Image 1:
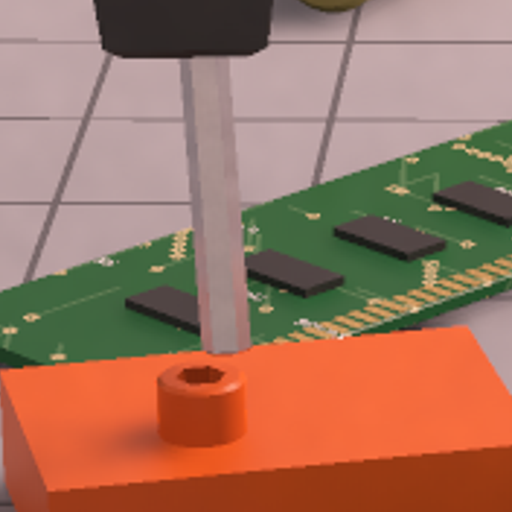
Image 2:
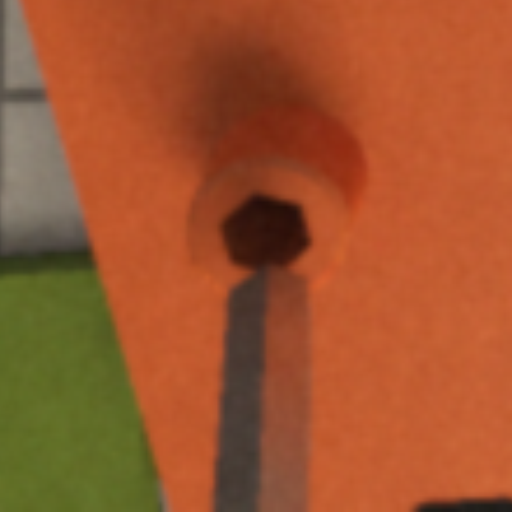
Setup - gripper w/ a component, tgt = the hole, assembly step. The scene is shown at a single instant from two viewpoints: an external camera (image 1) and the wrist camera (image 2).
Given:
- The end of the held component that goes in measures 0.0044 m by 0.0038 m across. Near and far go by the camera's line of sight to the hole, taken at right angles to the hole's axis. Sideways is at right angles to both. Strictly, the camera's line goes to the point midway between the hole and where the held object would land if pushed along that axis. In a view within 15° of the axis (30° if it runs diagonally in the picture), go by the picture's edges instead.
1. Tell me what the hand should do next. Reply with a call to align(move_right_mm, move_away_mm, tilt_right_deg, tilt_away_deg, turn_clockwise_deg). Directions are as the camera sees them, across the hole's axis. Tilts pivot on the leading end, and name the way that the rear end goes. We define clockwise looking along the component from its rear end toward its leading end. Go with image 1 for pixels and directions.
align(-2.4, -0.4, 3, -11, -12)
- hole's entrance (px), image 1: (200, 375)
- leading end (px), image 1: (227, 351)
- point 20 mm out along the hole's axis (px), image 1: (193, 162)
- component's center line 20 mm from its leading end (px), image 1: (209, 128)
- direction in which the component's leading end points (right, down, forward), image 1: [0.07, 0.98, 0.20]
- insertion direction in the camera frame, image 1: [0.03, 0.92, 0.38]
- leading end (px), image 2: (269, 302)
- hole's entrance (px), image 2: (266, 234)
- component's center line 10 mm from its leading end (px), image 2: (265, 421)
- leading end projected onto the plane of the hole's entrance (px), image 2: (278, 278)
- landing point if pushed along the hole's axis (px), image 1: (227, 372)
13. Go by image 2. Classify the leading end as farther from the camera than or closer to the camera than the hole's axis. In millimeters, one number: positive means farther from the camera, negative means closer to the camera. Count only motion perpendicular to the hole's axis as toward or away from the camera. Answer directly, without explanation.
+2
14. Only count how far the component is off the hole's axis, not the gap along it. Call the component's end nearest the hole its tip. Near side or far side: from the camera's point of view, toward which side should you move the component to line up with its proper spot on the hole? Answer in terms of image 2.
Near side
